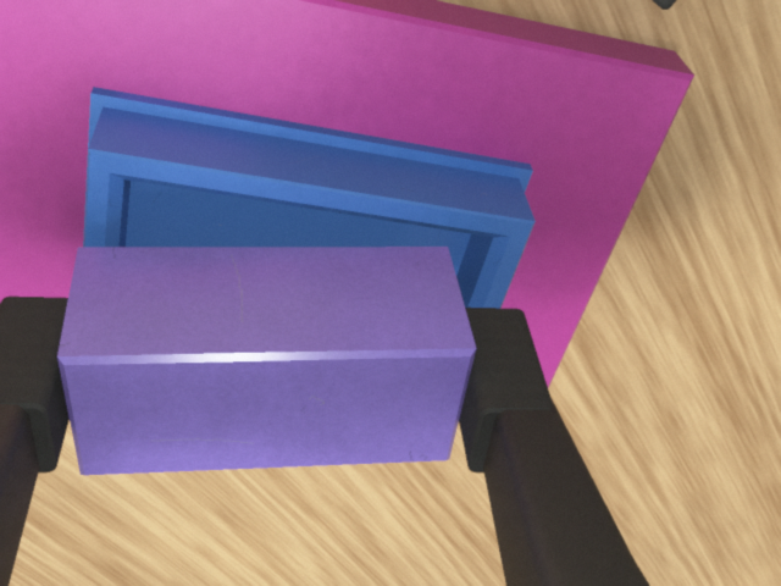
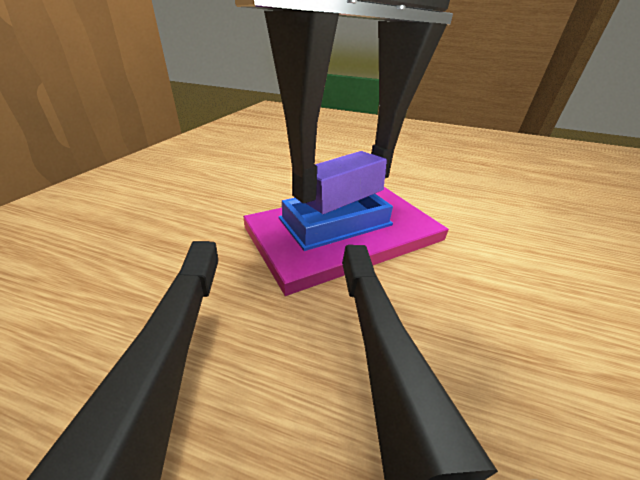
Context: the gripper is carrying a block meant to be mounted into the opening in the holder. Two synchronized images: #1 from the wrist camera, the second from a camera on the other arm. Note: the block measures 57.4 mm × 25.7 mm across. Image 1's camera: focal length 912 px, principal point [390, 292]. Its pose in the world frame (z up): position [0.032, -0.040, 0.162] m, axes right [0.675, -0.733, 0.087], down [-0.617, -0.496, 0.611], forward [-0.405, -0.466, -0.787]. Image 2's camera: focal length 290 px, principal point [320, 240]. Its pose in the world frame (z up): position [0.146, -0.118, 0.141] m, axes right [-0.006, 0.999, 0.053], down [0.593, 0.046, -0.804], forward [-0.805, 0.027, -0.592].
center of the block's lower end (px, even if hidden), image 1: [267, 303]
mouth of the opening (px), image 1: [300, 287]
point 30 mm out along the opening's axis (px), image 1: [302, 413]
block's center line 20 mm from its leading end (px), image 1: [271, 393]
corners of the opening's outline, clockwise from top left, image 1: [122, 186], [495, 244], [448, 371], [111, 329]
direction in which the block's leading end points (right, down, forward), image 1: [-0.13, -0.67, 0.73]
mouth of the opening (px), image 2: [337, 202]
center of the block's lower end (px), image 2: [343, 196]
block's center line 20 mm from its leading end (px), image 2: [343, 169]
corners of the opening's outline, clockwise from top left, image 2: [291, 201], [360, 187], [382, 203], [309, 222]
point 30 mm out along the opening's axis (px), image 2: [341, 163]
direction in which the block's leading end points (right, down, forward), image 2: [0.04, 0.82, 0.57]
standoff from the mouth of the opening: 4 mm
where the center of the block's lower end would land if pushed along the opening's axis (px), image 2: [342, 200]
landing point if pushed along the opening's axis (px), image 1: [268, 289]

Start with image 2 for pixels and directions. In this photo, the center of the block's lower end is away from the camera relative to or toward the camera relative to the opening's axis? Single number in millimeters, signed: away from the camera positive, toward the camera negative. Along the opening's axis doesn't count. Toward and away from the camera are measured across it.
+4

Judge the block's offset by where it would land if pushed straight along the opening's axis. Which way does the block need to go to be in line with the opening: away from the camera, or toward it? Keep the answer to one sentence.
It needs to go toward the camera.

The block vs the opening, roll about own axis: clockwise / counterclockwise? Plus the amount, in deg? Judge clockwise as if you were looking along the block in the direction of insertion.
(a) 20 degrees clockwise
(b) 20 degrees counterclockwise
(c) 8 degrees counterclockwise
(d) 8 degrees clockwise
c

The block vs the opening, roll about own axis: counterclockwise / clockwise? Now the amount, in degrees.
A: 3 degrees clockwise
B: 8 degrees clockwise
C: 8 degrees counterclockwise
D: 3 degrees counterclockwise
C

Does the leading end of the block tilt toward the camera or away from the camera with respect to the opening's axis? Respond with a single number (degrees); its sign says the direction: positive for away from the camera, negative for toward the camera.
-1

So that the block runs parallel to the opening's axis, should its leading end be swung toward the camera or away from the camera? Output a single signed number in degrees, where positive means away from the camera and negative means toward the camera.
+1

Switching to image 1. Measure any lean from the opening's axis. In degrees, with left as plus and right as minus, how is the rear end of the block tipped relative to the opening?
-3°
